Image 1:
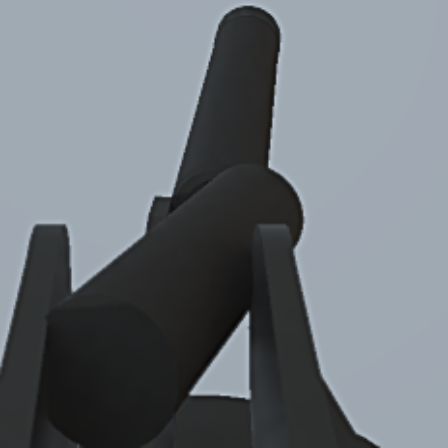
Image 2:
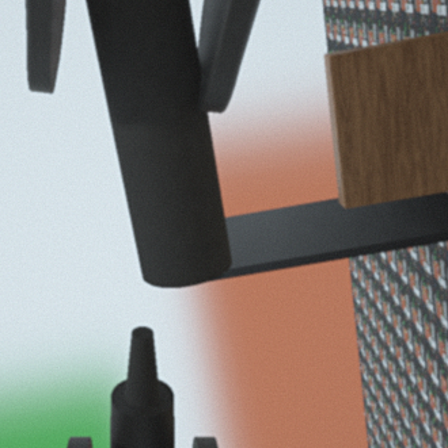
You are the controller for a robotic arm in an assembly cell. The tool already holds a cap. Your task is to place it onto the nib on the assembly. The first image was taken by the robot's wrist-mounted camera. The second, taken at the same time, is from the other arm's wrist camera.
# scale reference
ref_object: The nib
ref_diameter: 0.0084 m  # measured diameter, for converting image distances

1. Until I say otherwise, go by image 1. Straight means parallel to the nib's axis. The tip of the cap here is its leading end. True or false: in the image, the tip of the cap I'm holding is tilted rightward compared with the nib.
True
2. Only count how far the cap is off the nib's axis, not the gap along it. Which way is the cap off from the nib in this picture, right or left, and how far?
Right, 4.3 mm
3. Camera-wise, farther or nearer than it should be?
Nearer
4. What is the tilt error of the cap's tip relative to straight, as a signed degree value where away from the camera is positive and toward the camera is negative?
+9.2°
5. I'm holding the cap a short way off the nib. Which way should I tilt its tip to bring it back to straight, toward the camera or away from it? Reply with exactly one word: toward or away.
toward
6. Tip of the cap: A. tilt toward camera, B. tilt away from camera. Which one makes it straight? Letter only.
A
